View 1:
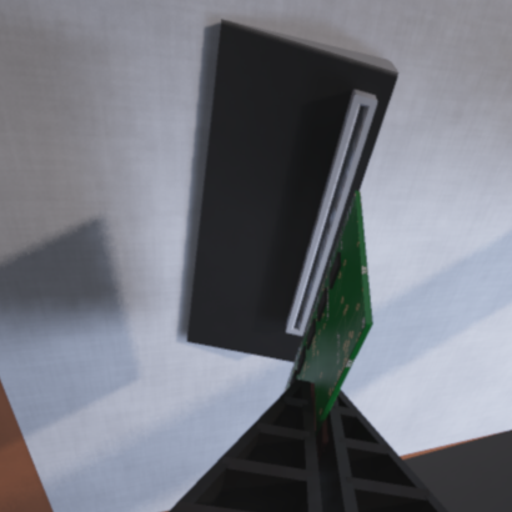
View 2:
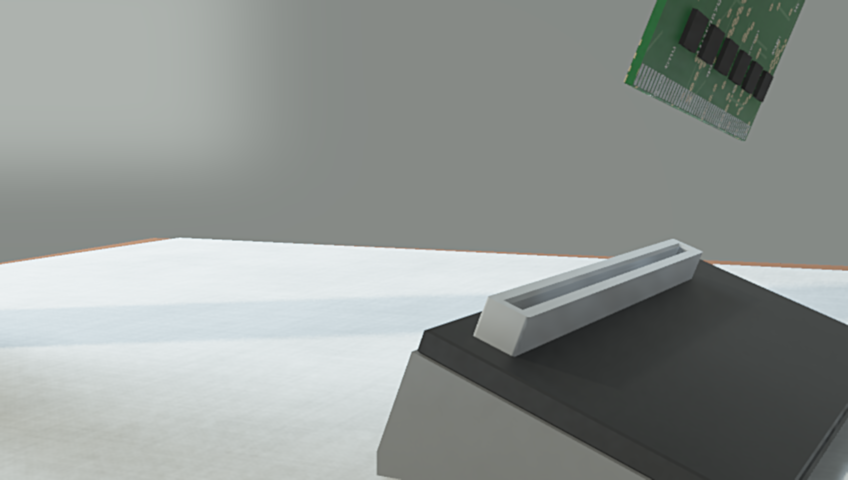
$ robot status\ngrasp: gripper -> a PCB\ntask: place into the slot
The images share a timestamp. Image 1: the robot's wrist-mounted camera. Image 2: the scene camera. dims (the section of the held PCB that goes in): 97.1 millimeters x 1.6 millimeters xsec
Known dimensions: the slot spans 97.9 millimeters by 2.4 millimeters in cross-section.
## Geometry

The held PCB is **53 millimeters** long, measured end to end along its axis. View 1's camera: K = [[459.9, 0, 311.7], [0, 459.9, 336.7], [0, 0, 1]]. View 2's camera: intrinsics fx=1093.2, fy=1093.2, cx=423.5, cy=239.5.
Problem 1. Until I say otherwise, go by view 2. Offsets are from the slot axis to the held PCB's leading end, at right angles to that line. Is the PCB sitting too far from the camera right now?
Yes
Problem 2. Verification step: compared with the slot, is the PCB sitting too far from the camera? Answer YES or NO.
YES
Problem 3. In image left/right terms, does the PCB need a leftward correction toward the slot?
Yes
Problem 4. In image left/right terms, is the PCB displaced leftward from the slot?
No
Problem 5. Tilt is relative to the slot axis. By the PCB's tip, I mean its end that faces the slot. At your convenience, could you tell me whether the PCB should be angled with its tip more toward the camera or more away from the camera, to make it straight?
Away
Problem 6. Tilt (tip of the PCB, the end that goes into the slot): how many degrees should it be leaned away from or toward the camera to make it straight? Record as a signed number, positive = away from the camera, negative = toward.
6°
